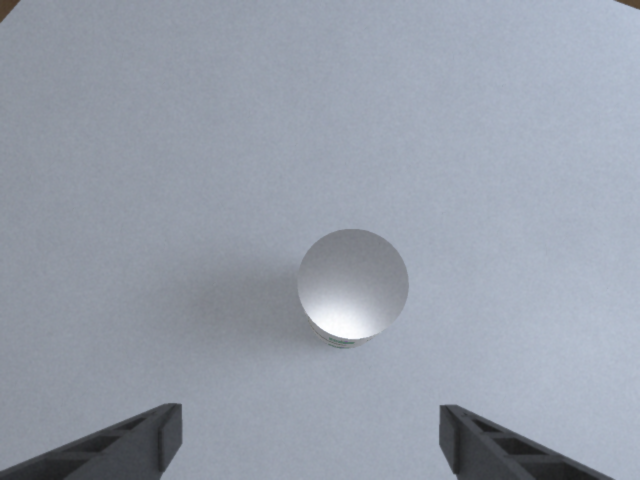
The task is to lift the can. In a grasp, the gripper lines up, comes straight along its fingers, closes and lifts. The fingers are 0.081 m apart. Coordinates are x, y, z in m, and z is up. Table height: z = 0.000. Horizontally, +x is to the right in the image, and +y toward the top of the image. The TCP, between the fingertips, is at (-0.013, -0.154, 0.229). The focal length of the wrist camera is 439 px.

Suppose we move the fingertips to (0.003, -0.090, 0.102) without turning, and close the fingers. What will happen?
It's held firmly, and lifts cleanly.

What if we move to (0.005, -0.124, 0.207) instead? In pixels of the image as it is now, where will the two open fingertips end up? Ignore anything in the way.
(254, 334) and (465, 335)

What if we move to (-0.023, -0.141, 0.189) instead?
(191, 378) and (388, 379)

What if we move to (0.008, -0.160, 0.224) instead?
(249, 444) and (501, 445)

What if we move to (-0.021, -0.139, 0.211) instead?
(179, 374) and (401, 375)

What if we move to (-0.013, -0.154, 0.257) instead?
(147, 435) and (466, 437)

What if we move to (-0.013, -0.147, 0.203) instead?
(205, 397) and (420, 398)

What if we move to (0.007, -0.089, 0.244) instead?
(246, 215) and (497, 215)

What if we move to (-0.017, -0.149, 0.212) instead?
(188, 404) and (416, 405)
